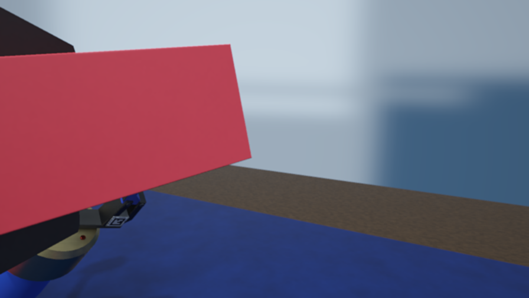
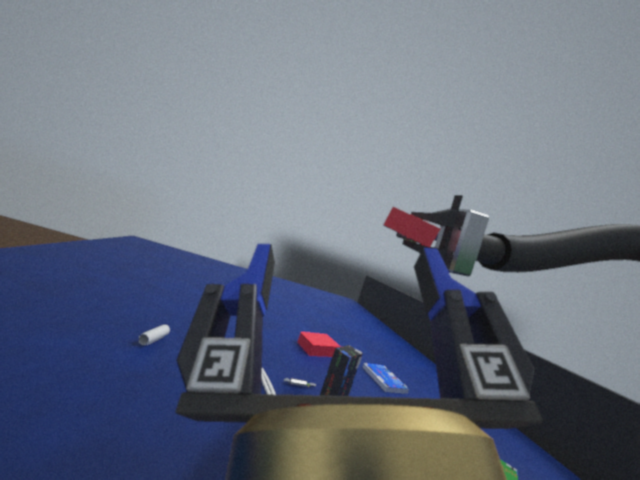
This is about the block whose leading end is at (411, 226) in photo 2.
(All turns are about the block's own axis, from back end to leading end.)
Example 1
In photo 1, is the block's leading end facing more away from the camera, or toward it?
Away
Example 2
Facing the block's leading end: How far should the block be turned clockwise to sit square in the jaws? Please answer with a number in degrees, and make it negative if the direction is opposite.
-12.1
